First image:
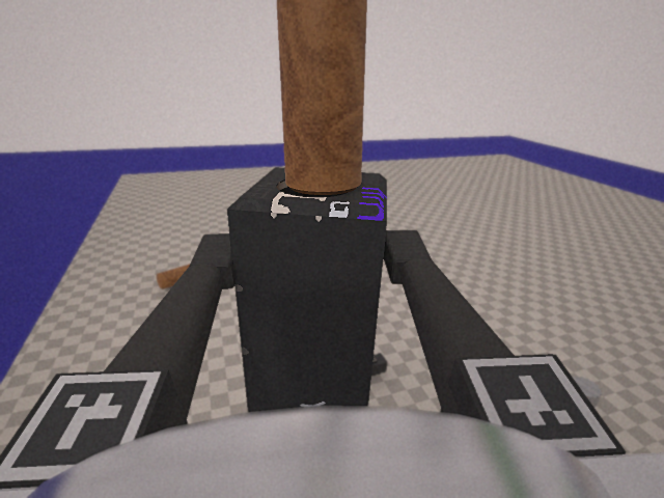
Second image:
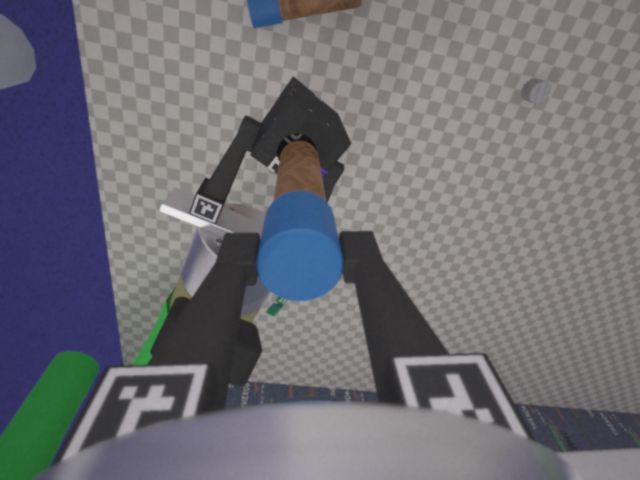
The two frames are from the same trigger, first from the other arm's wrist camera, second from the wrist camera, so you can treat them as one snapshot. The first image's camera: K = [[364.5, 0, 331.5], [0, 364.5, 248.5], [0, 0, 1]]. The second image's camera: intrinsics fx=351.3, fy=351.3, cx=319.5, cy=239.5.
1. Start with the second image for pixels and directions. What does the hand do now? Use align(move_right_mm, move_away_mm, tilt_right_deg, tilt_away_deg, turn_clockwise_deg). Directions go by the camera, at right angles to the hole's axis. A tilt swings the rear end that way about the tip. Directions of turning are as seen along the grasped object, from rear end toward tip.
align(-1.1, -3.0, 0, 3, 0)
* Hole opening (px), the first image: [314, 185]
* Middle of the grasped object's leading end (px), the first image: [323, 186]
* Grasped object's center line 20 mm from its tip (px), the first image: [322, 105]
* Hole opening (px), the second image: [297, 153]
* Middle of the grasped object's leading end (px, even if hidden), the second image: [299, 159]
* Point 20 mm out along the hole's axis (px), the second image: [297, 167]
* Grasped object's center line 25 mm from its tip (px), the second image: [299, 175]
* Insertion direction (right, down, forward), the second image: [-0.06, -0.53, 0.85]
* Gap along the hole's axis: 0.6 mm
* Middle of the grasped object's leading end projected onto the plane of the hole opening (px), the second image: [299, 159]
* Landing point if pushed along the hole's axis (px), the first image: [323, 188]
